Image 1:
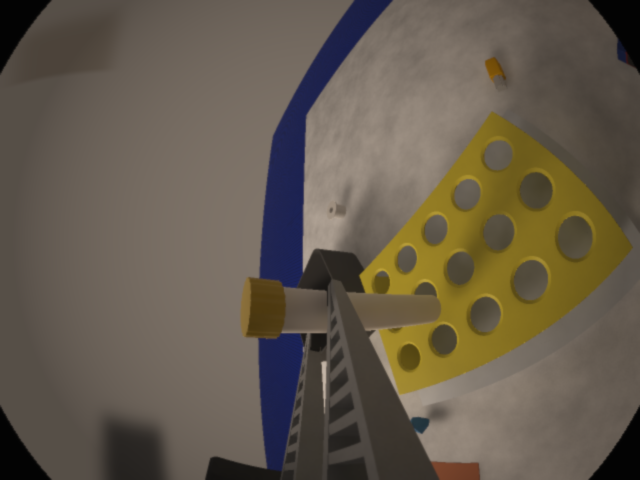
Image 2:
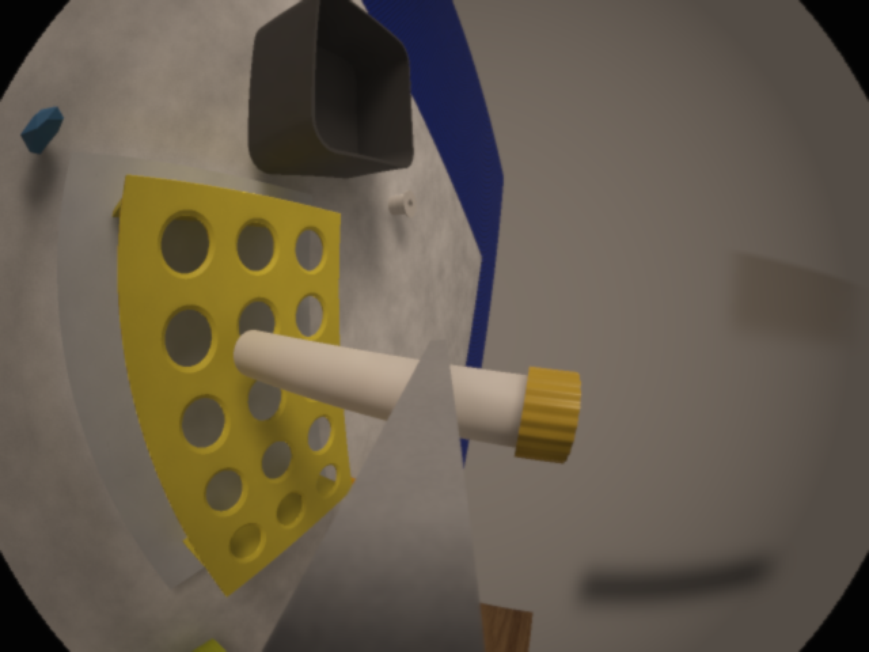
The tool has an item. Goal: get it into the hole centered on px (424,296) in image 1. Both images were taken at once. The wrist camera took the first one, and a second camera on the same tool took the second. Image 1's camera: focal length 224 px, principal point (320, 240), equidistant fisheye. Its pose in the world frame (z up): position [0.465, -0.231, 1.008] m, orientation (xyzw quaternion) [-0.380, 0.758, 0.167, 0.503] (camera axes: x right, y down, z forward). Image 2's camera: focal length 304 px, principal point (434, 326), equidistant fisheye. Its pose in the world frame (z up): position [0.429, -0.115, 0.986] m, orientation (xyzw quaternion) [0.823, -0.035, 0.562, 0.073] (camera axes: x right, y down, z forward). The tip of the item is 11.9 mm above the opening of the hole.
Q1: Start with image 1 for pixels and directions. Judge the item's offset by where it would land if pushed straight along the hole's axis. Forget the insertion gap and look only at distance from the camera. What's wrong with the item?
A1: Too close to the camera.

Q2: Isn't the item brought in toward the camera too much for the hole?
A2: Yes

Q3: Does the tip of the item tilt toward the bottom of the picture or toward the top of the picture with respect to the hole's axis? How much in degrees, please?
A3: Down, 2°

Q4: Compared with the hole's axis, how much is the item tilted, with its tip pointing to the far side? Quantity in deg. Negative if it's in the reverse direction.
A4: 1

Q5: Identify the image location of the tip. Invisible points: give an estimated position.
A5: (430, 308)

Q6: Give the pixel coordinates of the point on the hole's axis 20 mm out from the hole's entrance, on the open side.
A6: (407, 297)

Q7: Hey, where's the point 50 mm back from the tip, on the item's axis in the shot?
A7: (377, 311)

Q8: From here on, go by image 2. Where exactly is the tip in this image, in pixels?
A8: (250, 353)

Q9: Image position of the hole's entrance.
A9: (259, 325)

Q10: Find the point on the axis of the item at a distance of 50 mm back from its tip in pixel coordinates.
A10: (344, 377)

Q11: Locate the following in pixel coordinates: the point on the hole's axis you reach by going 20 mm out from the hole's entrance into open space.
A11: (286, 329)

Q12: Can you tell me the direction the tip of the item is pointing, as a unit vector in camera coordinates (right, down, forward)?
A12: [-0.94, -0.11, 0.32]

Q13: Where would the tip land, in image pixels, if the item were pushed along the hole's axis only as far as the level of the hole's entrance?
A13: (236, 349)

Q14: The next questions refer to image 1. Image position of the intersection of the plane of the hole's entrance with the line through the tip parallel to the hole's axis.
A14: (439, 307)
